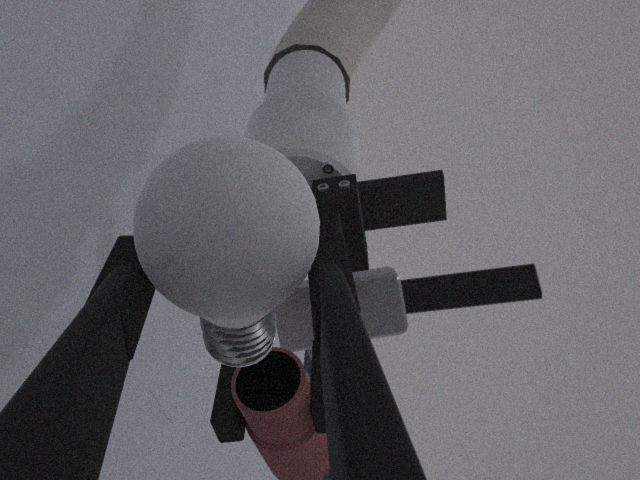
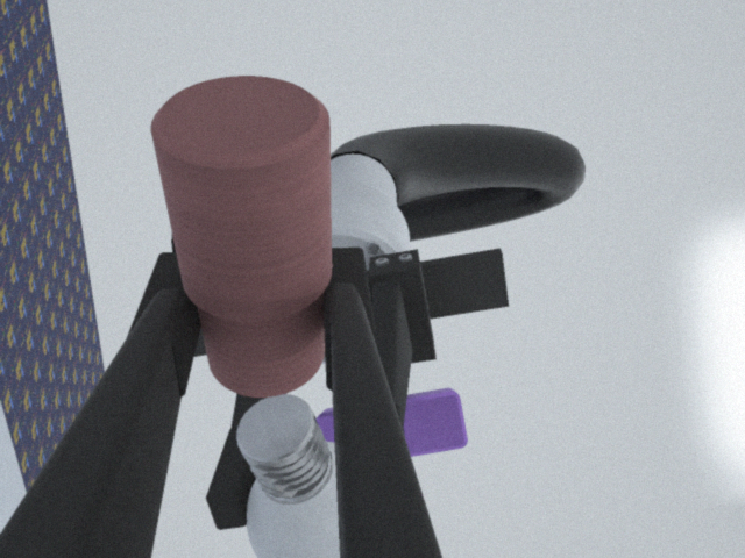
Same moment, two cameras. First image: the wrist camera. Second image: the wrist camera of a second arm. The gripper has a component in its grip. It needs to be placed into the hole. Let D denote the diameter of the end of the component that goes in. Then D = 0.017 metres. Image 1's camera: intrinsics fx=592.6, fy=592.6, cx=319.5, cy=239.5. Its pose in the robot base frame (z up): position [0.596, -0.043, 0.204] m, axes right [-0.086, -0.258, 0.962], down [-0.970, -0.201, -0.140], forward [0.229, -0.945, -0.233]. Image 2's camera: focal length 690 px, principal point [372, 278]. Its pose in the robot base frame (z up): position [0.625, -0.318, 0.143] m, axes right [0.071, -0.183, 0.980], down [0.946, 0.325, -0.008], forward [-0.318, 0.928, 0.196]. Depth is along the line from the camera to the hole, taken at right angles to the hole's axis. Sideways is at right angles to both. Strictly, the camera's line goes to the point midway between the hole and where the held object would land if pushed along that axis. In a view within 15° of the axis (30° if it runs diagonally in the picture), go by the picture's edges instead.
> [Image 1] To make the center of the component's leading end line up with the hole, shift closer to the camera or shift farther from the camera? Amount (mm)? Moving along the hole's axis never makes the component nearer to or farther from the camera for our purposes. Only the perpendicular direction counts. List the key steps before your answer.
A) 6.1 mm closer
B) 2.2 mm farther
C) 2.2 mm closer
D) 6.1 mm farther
Image 1: leading end at [240, 337], hole at [267, 379]
Image 2: leading end at [274, 425], hole at [266, 351]
Let g be the gap along the axis, d the offset away from image 1's camera, and s the offset to the right in image 1
s ≈ -1.4 mm
In image 1 it looks 11.7 mm out along the axis: 0.53 g + 0.84 d + 0.01 s = 11.7
In image 2 it looks 0.0 mm across the axis (right is positive): -0.53 d + 0.85 s = 0.0
Solving: g = 25.7 mm, d = -2.2 mm
Answer: B
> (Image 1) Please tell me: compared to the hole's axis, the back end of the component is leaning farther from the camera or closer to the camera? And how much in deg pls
Closer, 6°
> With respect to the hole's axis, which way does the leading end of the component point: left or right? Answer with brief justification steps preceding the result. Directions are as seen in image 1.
Leading end at [240, 337]
50 mm back along its center line: [223, 178]
If it were straight, that would be at [161, 180]
The difference has a component of 55.3 px right
At about 5.88 px/mm, that's 55.3 / 5.88 = 9.4 mm
Its back end leans asin(9.4 / 50) = 11° that way, so its leading end points left
Answer: Left
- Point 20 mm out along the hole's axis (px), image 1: [248, 339]
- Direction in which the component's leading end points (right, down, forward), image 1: [-0.04, 0.67, 0.75]
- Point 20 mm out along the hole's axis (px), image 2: [274, 420]
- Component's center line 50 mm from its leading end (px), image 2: [329, 537]
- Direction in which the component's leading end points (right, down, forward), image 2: [-0.18, -0.71, -0.68]
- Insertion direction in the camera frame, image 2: [0.03, -0.74, -0.67]
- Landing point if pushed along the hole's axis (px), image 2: [265, 340]
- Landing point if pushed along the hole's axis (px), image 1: [266, 389]
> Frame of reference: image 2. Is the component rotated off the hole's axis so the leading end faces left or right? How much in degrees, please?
Left, 12°
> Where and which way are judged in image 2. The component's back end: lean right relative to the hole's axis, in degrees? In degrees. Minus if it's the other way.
12
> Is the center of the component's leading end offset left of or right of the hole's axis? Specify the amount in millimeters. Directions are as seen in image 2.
0.0 mm
